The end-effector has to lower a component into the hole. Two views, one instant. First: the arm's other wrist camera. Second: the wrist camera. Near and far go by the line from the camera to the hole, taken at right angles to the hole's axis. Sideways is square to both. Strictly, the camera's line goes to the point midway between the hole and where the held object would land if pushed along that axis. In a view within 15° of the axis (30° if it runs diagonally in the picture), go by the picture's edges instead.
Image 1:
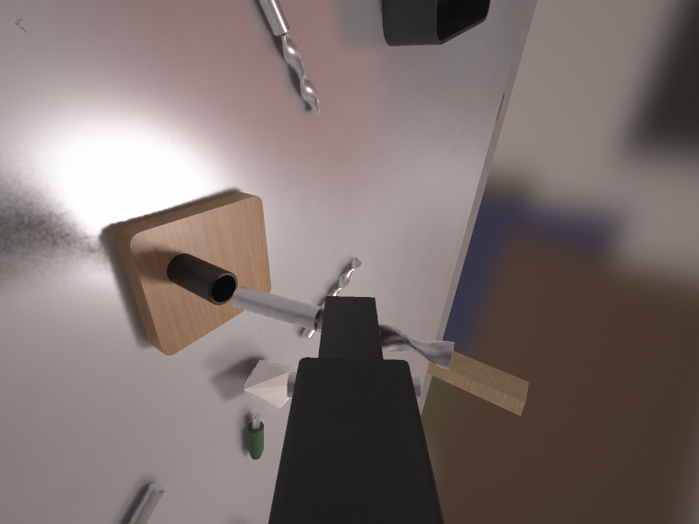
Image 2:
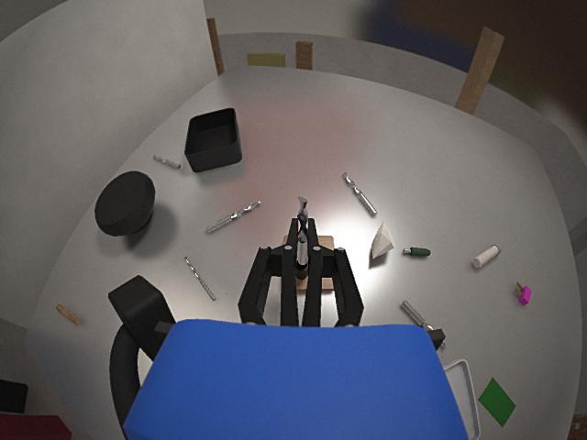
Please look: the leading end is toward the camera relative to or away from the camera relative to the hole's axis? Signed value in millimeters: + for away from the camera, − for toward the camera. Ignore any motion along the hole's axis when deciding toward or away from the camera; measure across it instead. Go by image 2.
1

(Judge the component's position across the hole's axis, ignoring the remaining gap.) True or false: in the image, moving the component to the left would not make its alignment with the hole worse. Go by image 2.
True

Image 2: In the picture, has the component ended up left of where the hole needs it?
No

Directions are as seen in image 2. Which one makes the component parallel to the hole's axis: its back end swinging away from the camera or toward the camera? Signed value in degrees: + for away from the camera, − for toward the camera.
-11
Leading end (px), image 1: (237, 296)
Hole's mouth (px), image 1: (224, 288)
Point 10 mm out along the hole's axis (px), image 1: (241, 296)
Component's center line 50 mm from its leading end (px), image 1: (355, 329)
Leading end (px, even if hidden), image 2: (302, 261)
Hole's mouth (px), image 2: (301, 264)
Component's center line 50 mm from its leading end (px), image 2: (302, 228)
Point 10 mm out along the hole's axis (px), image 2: (301, 261)
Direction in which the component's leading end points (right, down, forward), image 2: [0.03, 0.68, 0.73]
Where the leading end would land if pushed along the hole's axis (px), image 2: (302, 264)
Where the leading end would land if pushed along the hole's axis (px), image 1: (225, 290)

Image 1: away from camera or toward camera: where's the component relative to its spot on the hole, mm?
away from camera, 1 mm
